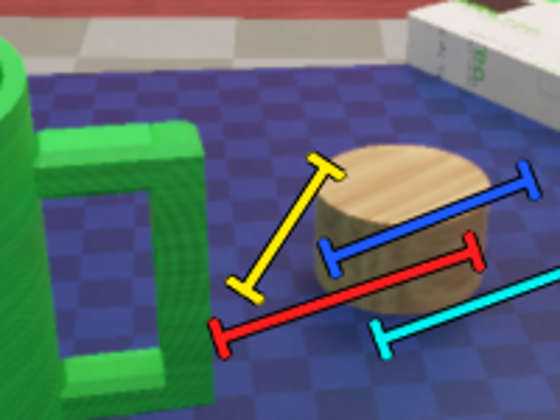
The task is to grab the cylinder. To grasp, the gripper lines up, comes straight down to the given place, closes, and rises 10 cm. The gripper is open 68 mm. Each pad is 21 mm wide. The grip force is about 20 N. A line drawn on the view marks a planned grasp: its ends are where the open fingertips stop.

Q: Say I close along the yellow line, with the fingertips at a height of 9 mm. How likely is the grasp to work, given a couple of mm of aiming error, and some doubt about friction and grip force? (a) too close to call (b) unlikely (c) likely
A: b
